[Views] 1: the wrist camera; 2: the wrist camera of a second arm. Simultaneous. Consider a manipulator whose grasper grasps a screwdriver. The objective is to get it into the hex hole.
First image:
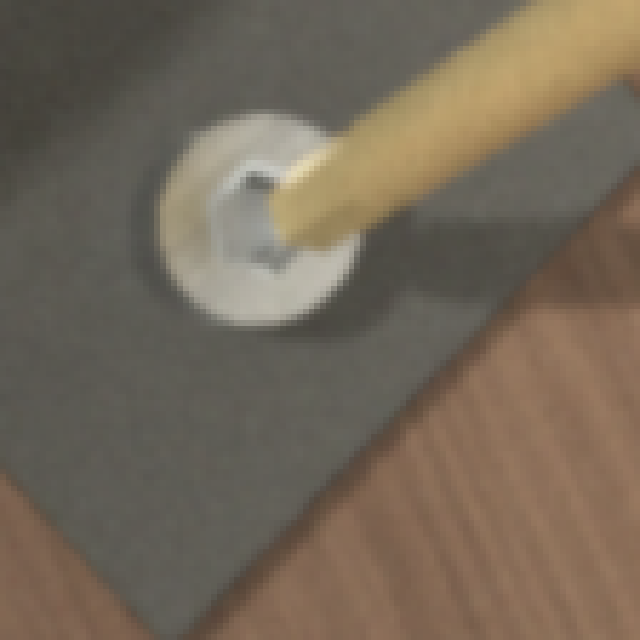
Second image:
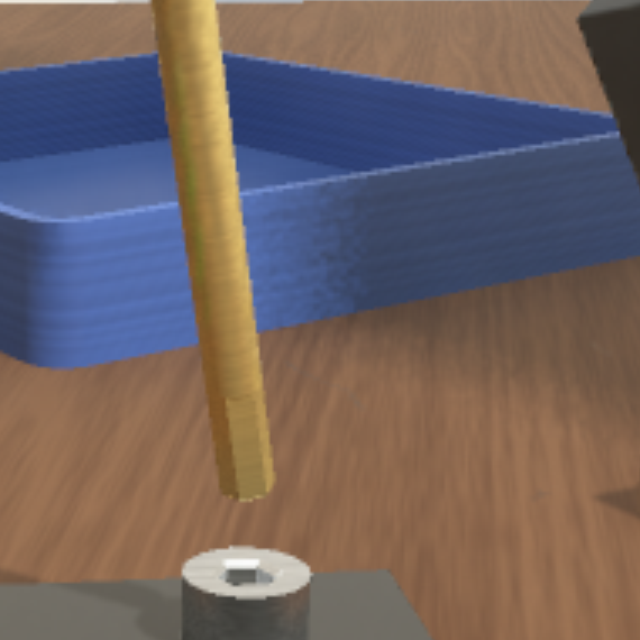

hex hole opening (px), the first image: [262, 218]
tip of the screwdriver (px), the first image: [308, 210]
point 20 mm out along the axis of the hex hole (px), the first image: [385, 195]
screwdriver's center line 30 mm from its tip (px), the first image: [561, 48]
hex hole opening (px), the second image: [246, 571]
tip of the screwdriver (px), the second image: [248, 490]
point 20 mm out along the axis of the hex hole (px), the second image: [253, 353]
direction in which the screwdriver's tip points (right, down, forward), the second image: [0.20, 0.86, 0.47]
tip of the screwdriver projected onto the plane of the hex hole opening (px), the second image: [245, 571]
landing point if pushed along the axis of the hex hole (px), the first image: [264, 218]

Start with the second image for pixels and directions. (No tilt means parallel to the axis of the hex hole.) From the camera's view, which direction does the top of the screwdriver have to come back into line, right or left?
Right

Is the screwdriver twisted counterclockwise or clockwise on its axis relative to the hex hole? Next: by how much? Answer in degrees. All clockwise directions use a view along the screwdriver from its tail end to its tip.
counterclockwise, 3°

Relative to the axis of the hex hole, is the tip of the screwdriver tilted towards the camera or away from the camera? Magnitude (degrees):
away, 7°
